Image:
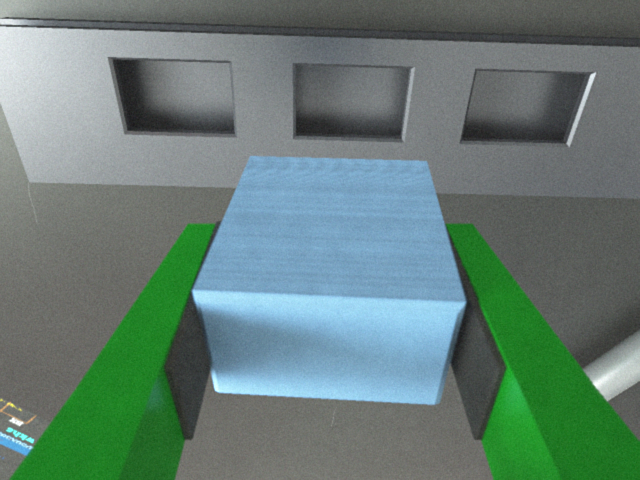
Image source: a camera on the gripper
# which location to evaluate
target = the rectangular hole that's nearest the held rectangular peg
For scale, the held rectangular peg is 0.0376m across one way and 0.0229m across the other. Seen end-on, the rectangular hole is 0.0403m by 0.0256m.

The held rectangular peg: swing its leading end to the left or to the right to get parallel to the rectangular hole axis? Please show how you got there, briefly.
Leading end at [336, 201]
30 mm back along its center line: [330, 290]
If it were straight, that would be at [342, 285]
The difference has a component of 12.2 px to the left
At about 5.69 px/mm, that's 12.2 / 5.69 = 2.1 mm
Its back end leans asin(2.1 / 30) = 4° that way, so its leading end points to the right
=> Left

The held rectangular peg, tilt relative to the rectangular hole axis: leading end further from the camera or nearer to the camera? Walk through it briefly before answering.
Leading end at [336, 201]
30 mm back along its center line: [330, 290]
If it were straight, that would be at [342, 285]
The difference has a component of 4.3 px further from the camera
At about 4.42 px/mm, that's 4.3 / 4.42 = 1.0 mm
Its back end leans asin(1.0 / 30) = 2° that way, so its leading end points nearer to the camera
=> Nearer

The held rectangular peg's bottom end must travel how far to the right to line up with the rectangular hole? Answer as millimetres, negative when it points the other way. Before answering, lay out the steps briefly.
Leading end at [336, 201], rectangular hole at [351, 104]
Gap along the axis ≈ 72.2 mm
Pushed straight in, it lands at [330, 104]
Its miss has a component of 20.5 px to the left
Scale that way ≈ 2.77 px/mm
Offset = 20.5 / 2.77 = 7.4 mm
=> 7.4

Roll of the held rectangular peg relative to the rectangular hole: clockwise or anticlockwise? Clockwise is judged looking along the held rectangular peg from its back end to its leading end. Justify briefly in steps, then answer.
Across its leading end, its midline runs from [260, 199] to [414, 204]
Matched to the rectangular hole, that would run from [260, 197] to [413, 206]
So it's rolled about 2° anticlockwise
=> Anticlockwise

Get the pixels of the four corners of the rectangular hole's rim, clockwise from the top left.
[295, 65], [411, 69], [402, 139], [295, 136]

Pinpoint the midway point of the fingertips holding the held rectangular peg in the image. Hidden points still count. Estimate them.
[329, 253]

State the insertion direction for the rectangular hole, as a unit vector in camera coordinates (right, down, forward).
[0.00, -0.56, 0.83]

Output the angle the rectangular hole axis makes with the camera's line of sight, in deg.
18

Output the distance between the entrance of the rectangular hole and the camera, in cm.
17.1 cm

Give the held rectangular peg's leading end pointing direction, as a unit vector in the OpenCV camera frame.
[0.07, -0.59, 0.80]
